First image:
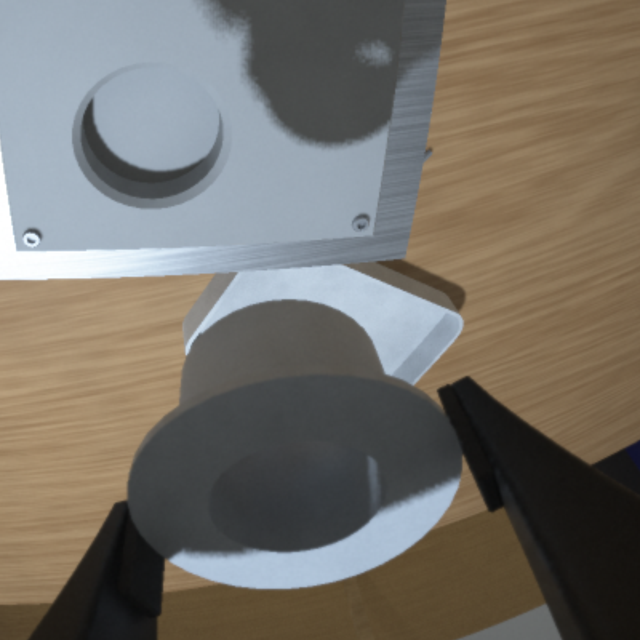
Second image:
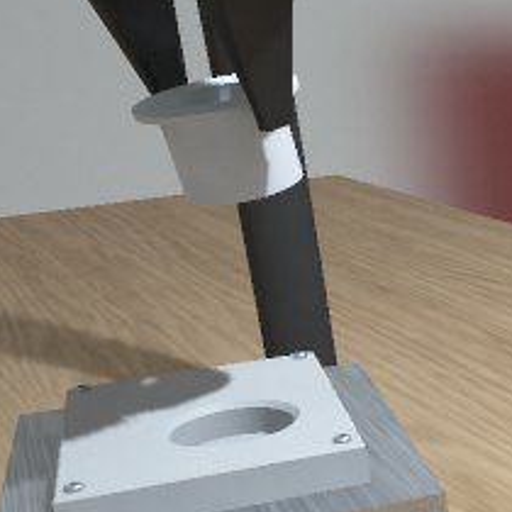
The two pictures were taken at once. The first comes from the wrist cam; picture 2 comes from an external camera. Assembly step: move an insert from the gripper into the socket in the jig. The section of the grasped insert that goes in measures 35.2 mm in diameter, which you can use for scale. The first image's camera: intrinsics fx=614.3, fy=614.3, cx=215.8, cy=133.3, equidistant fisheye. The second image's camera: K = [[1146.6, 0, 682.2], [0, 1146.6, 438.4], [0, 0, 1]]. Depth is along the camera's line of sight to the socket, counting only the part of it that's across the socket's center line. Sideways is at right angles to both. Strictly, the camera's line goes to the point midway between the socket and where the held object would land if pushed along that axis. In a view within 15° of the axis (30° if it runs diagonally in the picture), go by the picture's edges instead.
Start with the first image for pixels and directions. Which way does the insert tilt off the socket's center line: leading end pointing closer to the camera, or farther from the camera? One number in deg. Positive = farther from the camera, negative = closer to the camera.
9
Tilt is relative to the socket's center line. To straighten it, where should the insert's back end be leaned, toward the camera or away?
It should be leaned away from the camera.
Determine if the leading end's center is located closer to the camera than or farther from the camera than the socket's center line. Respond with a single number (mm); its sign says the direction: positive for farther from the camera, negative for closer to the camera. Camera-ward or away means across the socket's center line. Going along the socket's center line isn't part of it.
20
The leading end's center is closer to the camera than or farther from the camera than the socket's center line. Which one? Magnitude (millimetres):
farther, 20 mm
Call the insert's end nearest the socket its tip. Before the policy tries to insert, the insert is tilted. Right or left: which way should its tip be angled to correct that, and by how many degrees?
Left, 5 degrees
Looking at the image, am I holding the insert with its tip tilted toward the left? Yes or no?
No
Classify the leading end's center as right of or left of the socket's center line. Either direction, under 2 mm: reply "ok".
right
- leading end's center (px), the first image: (281, 383)
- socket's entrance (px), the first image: (152, 139)
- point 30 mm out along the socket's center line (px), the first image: (155, 198)
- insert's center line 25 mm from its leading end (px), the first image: (296, 487)
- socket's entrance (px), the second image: (231, 421)
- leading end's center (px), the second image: (245, 185)
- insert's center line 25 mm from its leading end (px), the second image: (219, 104)
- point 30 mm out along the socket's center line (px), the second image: (213, 328)
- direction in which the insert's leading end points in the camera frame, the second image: [0.11, 0.85, 0.52]
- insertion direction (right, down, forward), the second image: [0.03, 0.93, 0.37]
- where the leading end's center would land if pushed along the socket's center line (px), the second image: (281, 393)
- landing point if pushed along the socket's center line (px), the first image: (229, 195)
